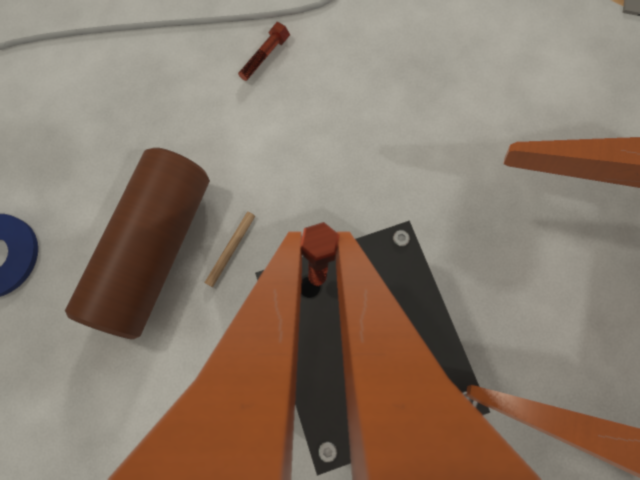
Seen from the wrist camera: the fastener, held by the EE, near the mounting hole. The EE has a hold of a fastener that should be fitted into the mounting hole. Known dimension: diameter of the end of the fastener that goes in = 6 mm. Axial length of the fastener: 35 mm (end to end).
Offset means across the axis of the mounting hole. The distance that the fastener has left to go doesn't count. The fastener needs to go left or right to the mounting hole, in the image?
Left

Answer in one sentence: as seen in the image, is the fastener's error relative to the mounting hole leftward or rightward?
Its error is rightward.

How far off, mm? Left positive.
-3.2 mm

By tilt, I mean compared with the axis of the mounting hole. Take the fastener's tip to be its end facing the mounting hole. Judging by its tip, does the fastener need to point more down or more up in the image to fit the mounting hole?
up

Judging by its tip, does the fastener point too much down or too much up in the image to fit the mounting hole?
down

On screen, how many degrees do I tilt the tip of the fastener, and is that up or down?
4°, up

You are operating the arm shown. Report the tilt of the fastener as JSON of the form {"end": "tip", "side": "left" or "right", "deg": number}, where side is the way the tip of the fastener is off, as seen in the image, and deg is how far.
{"end": "tip", "side": "left", "deg": 3}

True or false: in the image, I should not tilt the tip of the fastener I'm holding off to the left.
True

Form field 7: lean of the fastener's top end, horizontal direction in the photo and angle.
Right, 3°

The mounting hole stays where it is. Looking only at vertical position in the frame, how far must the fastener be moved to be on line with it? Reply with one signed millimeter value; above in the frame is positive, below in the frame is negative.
-1.4 mm
